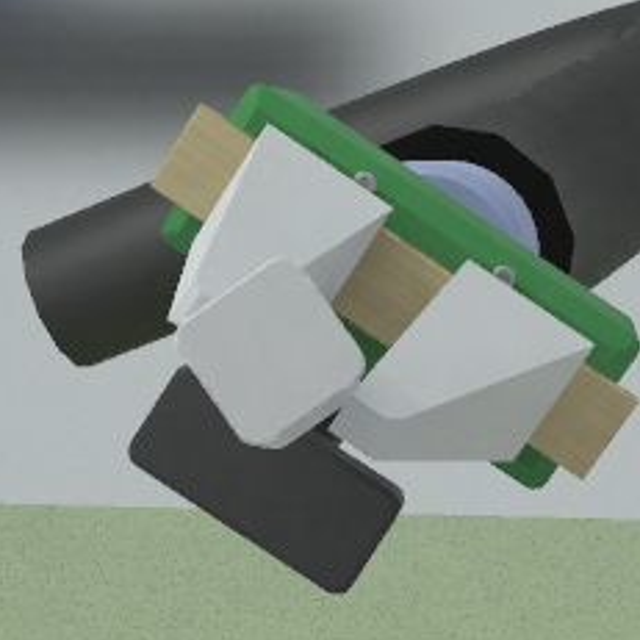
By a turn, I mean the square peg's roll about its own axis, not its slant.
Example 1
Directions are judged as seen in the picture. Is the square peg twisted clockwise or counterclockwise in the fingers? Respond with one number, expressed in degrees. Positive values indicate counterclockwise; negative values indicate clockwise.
-20.5
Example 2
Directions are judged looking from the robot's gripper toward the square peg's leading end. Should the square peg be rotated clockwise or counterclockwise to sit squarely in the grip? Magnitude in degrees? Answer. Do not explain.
20.5 degrees clockwise
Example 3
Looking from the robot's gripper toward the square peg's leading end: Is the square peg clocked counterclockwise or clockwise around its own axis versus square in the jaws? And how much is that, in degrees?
20.5 degrees counterclockwise
